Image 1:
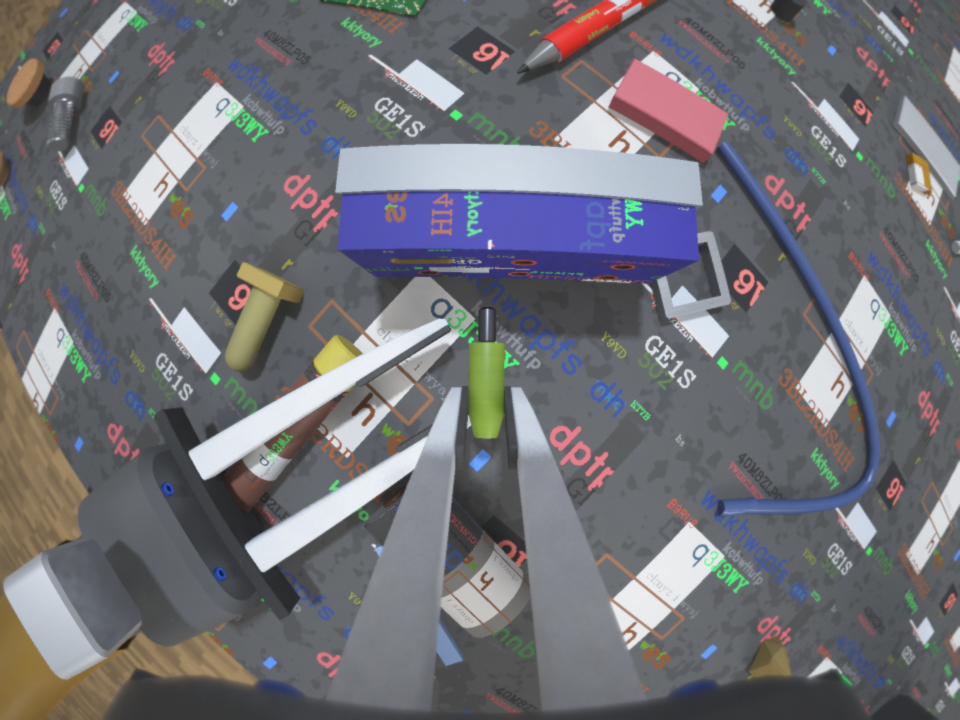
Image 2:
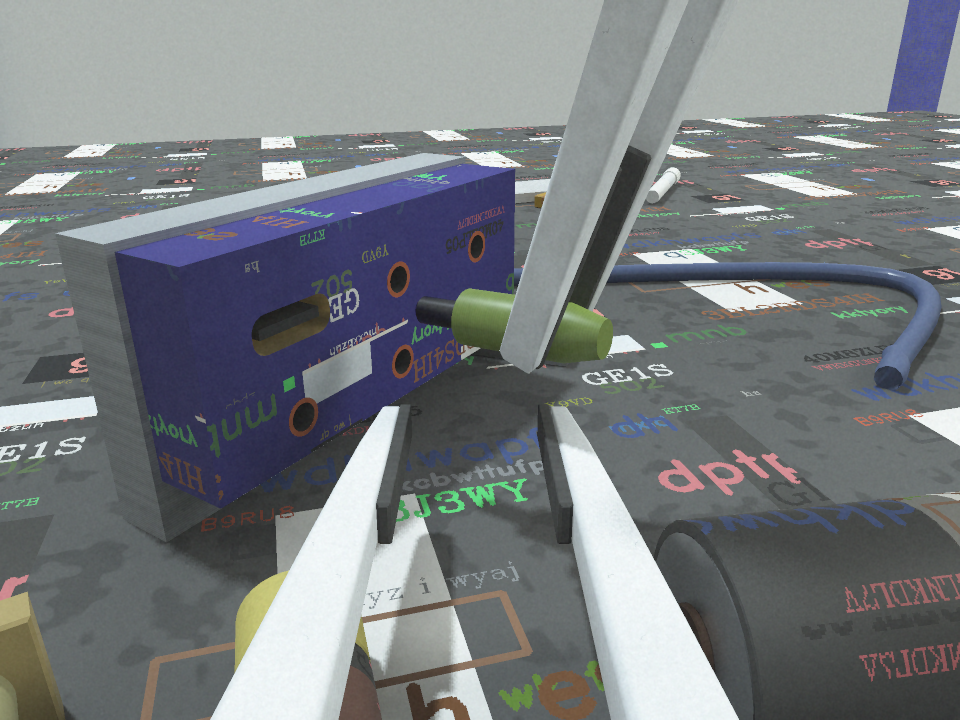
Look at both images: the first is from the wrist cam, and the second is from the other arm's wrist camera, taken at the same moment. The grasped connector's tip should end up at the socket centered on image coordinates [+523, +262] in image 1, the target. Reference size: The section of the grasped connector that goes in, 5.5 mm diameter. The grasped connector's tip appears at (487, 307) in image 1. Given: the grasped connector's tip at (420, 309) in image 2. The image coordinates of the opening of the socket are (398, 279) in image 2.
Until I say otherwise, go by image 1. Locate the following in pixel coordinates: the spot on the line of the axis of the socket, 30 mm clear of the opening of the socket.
(522, 360)
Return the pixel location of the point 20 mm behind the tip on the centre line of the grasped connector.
(486, 373)
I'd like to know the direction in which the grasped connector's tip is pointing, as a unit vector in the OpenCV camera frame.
[0.01, -1.00, 0.06]
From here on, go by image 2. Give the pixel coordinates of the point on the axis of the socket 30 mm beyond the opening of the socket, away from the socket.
(517, 303)
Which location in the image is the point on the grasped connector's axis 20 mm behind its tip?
(508, 323)
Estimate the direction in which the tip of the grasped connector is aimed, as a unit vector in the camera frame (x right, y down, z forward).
[-0.84, -0.16, 0.51]
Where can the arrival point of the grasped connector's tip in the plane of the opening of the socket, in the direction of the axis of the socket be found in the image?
(366, 296)
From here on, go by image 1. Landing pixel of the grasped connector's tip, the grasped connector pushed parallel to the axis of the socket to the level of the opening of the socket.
(488, 262)
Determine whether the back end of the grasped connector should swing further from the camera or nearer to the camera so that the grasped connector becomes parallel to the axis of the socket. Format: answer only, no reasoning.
further
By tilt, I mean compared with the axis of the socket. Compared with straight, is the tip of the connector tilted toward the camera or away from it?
The tip is tilted 3° away from the camera.
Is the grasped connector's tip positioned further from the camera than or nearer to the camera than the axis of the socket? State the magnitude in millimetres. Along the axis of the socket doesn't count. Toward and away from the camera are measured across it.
0.4 mm further
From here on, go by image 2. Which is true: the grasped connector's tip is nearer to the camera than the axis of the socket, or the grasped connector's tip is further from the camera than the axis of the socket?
nearer
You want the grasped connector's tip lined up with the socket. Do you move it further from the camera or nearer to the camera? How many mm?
9.7 mm further
